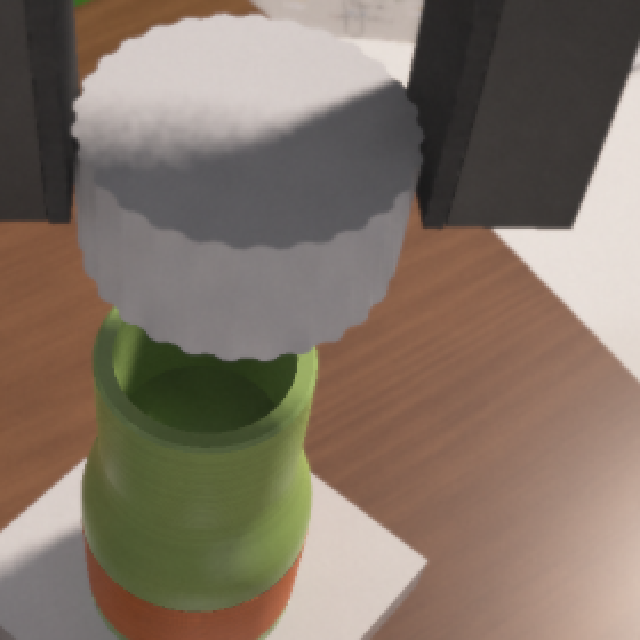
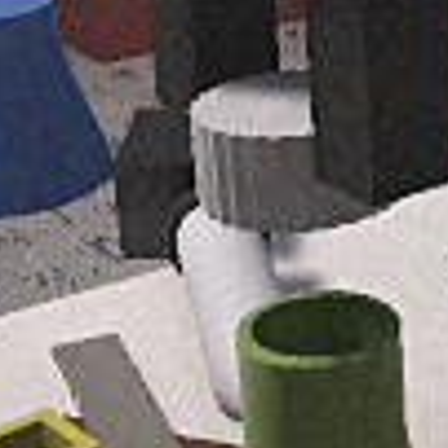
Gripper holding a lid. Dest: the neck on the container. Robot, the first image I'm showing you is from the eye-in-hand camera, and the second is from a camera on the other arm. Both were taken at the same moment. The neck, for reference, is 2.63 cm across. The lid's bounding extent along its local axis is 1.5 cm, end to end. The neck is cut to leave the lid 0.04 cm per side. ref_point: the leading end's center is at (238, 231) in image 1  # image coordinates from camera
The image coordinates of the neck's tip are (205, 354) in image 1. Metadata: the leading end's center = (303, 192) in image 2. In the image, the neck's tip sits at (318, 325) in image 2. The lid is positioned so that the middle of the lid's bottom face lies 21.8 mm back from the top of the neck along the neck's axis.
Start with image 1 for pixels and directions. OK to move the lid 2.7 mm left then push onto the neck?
Yes. It's already straight, so go ahead.
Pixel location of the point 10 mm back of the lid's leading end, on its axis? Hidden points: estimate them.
(245, 159)
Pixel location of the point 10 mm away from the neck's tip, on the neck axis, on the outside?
(208, 300)
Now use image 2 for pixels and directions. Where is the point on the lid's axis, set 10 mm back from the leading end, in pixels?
(297, 132)
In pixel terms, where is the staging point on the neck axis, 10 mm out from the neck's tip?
(314, 267)
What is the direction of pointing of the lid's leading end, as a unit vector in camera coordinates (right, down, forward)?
[0.07, 0.96, 0.27]
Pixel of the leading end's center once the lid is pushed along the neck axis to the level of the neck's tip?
(311, 318)
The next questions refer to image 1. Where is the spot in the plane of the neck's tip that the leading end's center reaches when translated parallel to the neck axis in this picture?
(228, 358)
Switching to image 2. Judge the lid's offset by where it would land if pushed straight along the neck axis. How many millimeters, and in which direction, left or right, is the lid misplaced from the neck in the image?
0.9 mm, left
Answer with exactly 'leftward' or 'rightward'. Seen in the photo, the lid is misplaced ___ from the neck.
leftward
